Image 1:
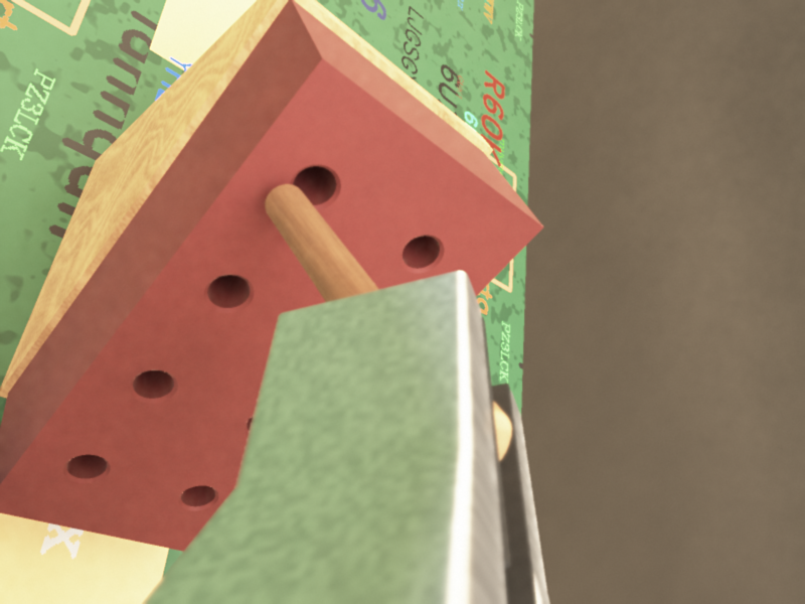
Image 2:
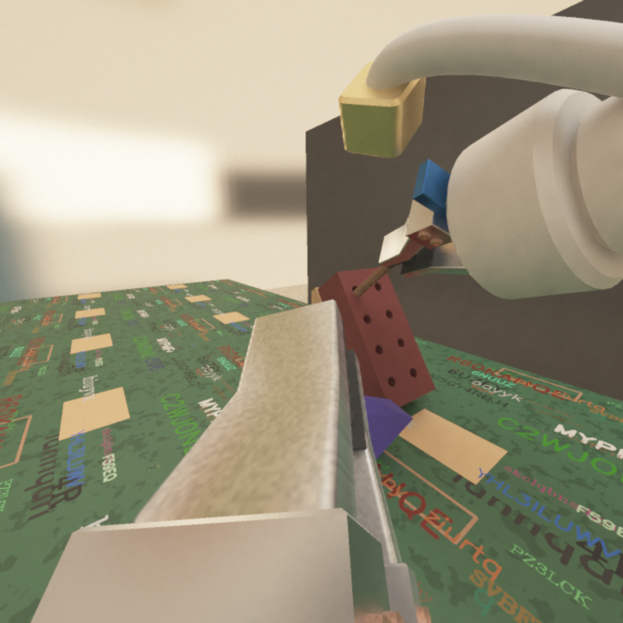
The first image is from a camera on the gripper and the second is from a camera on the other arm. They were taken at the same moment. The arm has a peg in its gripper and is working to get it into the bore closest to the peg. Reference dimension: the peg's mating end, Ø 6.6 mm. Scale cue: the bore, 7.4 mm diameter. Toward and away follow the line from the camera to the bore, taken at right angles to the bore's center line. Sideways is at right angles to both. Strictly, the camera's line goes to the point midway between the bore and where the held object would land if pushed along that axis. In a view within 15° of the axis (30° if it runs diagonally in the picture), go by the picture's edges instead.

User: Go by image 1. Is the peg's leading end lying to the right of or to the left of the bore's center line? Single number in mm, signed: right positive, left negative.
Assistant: -5.5
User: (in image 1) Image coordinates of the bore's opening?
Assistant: [315, 188]
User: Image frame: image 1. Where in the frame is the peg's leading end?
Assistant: [284, 203]
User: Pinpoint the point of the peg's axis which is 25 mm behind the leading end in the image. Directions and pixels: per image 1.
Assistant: [342, 282]
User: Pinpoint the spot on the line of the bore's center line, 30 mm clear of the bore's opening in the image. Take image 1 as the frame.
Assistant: [353, 296]
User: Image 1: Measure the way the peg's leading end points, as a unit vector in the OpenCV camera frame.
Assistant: [-0.44, -0.52, 0.73]
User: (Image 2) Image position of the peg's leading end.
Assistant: [356, 293]
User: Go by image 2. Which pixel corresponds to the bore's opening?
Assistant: [356, 290]
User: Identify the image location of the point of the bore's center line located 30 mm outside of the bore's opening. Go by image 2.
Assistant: [381, 273]
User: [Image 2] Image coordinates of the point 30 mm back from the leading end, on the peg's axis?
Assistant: [382, 270]
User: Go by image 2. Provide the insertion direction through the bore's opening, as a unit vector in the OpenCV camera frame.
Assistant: [-0.47, 0.36, 0.81]
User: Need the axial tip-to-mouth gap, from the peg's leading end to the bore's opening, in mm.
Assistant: 2.9 mm
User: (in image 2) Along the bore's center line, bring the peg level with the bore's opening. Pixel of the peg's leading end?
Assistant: [354, 295]
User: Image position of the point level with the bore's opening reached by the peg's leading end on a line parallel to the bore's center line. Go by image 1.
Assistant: [282, 194]
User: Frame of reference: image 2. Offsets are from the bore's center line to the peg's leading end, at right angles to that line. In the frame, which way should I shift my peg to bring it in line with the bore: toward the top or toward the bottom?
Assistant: top
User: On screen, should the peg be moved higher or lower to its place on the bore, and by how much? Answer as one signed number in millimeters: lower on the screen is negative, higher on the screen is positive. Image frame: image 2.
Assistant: +2.5 mm
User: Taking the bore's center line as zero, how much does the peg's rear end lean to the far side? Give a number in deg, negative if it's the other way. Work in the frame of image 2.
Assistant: 8
